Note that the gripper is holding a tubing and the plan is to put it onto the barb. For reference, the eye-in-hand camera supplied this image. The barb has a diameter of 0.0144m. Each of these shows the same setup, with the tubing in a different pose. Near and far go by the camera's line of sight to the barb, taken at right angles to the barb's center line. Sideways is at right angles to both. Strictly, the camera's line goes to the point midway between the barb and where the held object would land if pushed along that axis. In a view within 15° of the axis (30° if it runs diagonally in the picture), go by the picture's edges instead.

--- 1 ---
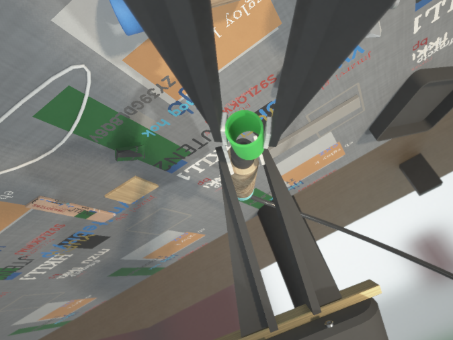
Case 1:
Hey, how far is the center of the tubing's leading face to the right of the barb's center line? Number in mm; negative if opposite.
+3.3
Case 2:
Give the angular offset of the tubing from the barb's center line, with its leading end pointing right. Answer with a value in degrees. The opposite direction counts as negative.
+6
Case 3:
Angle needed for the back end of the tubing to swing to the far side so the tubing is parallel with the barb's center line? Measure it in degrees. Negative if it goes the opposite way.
+6
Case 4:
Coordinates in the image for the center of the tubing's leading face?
(249, 144)
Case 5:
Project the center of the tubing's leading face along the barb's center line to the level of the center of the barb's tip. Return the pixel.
(248, 148)
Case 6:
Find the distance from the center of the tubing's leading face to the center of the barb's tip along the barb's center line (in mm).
6.3

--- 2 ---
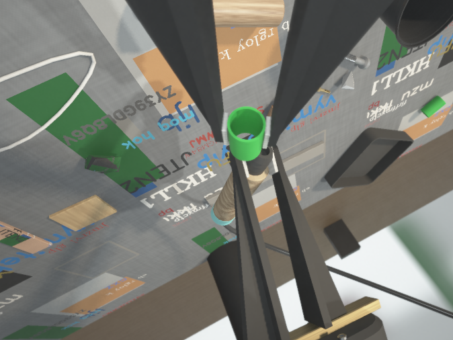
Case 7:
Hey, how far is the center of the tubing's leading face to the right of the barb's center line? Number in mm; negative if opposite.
-9.7
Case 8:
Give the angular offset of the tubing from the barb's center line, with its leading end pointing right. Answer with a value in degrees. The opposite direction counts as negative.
+8
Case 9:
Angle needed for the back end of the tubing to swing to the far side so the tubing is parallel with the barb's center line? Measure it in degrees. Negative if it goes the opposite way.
+18
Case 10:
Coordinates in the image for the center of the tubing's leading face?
(245, 145)
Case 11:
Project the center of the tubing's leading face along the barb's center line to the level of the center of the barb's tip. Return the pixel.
(243, 150)
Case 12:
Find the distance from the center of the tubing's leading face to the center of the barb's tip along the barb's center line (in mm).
5.3

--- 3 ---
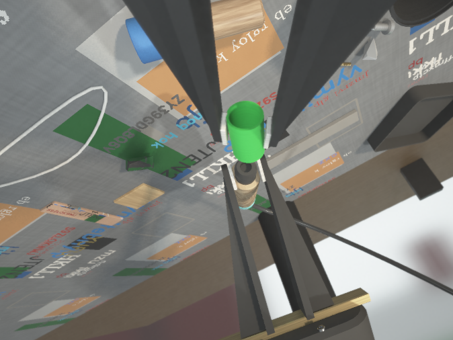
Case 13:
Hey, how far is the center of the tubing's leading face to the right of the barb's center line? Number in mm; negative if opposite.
+1.0
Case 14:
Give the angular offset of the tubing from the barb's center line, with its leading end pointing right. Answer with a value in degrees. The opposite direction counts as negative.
+6
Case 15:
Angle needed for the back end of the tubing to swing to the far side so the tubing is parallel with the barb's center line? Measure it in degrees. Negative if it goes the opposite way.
-13
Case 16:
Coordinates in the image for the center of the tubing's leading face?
(248, 149)
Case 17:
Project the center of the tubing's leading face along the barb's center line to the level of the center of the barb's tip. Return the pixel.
(247, 163)
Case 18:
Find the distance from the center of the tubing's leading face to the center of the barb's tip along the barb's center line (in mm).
25.1

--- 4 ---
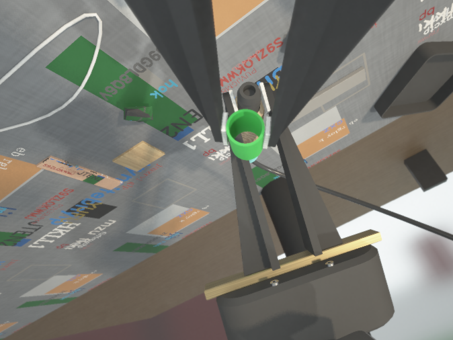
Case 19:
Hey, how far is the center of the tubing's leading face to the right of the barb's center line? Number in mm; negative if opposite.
-0.2
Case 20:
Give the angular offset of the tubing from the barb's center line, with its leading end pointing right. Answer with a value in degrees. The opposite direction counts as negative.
+2
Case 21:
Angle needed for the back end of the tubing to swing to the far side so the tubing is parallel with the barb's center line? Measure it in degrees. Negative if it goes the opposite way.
+4
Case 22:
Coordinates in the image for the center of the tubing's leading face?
(247, 144)
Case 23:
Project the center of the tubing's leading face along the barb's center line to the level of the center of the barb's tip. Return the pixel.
(247, 146)
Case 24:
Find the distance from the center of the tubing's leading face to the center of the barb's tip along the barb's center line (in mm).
2.5

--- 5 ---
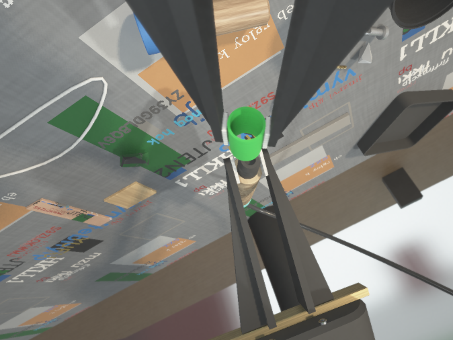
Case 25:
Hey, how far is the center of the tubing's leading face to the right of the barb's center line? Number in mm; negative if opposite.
-4.1
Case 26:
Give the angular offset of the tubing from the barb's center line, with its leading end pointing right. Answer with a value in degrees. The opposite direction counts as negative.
+3
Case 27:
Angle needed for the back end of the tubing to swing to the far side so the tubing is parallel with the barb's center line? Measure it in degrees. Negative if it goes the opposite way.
+2
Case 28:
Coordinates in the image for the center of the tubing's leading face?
(245, 145)
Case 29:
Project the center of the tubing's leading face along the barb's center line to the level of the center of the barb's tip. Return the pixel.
(242, 160)
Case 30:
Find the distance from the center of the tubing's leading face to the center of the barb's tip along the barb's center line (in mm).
24.2

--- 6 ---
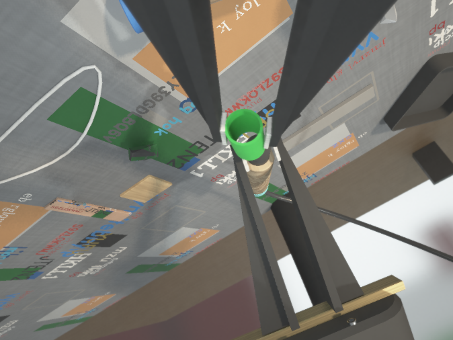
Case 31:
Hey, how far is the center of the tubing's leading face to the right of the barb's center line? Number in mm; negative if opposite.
-4.6
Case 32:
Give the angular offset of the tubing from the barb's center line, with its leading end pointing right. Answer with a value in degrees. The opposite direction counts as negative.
+5
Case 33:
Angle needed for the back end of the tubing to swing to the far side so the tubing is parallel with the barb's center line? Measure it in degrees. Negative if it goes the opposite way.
+2
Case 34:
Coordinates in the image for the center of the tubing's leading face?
(249, 145)
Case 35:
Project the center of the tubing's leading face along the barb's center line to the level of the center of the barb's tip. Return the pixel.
(249, 146)
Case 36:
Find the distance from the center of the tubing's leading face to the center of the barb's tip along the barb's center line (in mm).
1.4

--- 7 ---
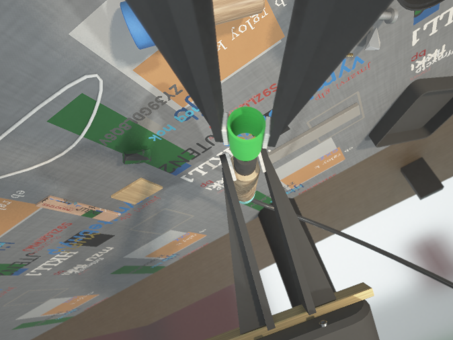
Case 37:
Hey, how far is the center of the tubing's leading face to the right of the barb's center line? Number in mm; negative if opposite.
0.0
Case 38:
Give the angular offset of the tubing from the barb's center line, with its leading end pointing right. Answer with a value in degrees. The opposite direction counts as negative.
0
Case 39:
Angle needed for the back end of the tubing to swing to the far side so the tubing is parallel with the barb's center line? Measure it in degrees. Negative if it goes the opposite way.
0
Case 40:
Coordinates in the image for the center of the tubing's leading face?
(245, 145)
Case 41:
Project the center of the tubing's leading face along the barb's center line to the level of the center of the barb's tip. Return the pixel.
(245, 156)
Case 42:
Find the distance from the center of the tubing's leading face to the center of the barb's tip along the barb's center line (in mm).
17.3

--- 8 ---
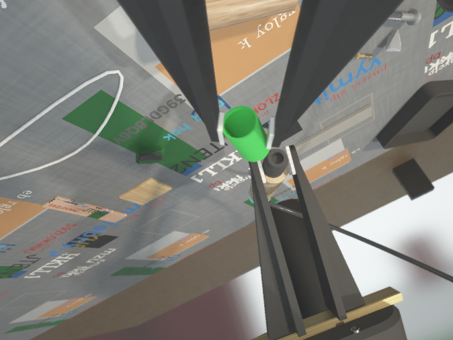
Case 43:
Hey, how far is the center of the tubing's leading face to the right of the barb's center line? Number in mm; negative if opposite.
-14.0
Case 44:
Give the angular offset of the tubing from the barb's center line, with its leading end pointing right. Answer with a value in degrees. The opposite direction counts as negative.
+18
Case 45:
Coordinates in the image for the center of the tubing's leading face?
(254, 147)
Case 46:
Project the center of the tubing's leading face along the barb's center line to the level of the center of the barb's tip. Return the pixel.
(253, 153)
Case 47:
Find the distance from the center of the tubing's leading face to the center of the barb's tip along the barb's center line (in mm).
11.1
